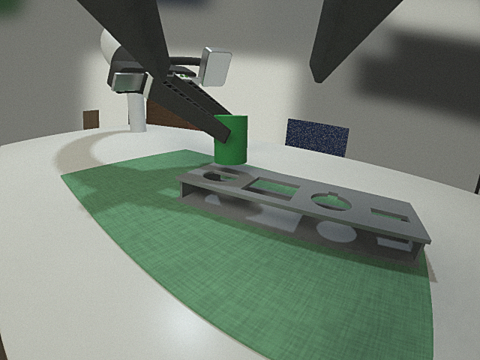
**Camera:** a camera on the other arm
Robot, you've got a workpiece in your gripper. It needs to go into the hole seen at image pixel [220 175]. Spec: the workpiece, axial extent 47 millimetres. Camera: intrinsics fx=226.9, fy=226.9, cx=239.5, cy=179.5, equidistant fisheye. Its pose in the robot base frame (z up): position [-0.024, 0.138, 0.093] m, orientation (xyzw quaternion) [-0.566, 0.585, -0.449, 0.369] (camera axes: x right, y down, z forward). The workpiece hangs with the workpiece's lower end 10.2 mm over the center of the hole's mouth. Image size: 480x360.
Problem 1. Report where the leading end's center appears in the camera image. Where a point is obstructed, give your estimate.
(230, 161)
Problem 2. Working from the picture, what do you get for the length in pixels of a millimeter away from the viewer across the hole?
0.3
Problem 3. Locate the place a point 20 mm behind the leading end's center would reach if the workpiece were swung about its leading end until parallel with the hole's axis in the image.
(231, 141)
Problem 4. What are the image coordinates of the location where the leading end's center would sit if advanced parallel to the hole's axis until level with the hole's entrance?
(229, 170)
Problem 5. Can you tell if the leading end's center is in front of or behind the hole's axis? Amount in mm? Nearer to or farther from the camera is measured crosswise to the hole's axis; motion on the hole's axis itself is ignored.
Can't tell exactly from this view: somewhere between 8.0 mm behind and 22.0 mm behind. A closer look or another angle would help.
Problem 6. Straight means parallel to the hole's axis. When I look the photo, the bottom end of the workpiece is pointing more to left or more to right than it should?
right
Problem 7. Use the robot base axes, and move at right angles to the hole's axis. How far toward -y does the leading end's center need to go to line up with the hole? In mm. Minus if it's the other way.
-9.6
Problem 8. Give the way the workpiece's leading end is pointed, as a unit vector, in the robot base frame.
[0.00, -0.06, -1.00]
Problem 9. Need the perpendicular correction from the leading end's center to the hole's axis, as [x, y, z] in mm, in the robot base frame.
[-16.7, 9.6, 0.0]
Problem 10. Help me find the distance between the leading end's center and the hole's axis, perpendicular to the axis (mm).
19.3
